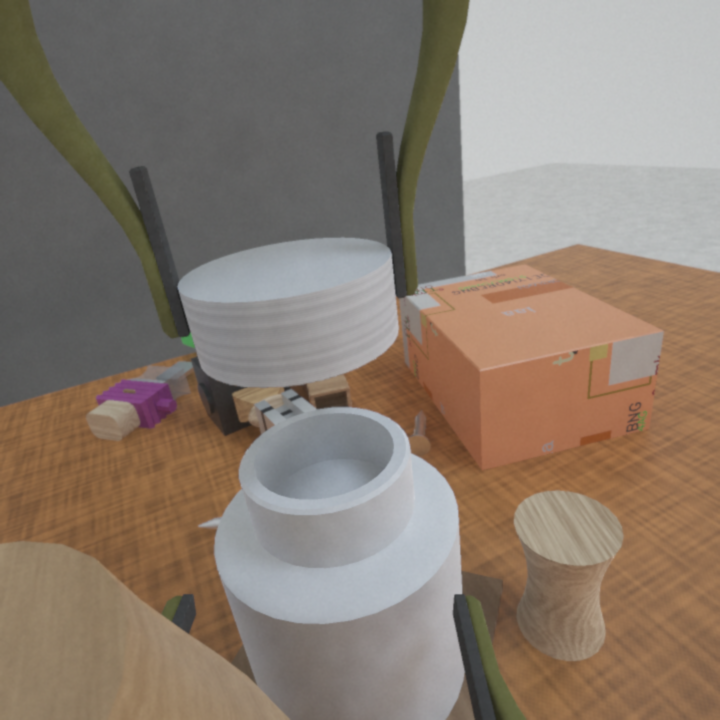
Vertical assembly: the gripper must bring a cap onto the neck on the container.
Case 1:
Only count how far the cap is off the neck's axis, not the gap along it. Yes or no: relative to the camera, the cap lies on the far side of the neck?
Yes

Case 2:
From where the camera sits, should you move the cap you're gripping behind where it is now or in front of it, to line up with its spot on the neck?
In front

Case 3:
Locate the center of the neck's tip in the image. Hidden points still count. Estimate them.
(323, 451)

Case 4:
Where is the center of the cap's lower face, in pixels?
(300, 339)

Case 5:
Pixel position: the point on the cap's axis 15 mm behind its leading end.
(288, 278)

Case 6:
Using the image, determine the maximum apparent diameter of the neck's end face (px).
167 px

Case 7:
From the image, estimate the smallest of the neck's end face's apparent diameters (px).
97 px

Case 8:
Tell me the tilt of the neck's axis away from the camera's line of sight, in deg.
55°

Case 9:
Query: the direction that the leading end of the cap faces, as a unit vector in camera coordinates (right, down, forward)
[0.12, 0.89, 0.44]

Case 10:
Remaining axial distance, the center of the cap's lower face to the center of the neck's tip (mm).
28 mm

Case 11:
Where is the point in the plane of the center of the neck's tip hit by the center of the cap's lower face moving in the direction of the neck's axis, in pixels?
(318, 436)

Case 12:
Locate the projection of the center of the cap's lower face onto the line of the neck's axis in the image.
(304, 350)
